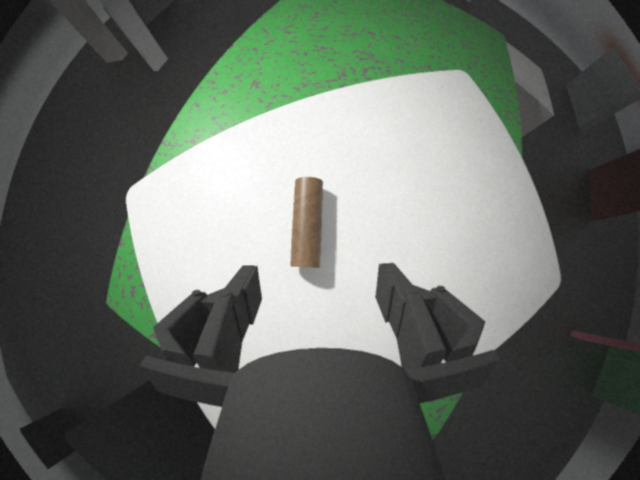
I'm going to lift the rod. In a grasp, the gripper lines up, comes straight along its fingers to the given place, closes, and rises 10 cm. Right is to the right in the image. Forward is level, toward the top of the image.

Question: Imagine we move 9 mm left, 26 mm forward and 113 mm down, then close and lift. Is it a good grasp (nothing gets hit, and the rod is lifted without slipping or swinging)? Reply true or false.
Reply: true

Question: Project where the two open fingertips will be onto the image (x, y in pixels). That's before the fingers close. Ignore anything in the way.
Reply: (277, 250) and (342, 249)

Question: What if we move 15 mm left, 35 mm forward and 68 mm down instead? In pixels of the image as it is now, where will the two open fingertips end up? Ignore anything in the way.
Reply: (262, 237) and (341, 236)

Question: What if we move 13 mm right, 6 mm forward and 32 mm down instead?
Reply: (288, 271) and (383, 269)

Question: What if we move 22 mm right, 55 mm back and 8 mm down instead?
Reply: (298, 363) and (402, 356)

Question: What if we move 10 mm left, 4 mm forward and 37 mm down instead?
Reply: (259, 273) and (351, 272)

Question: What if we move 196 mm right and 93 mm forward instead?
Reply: (505, 163) and (547, 173)

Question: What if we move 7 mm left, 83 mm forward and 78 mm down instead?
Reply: (275, 190) and (347, 189)

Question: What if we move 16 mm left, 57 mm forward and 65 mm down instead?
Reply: (262, 213) and (340, 211)

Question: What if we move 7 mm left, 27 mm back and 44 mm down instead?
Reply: (265, 311) and (354, 310)
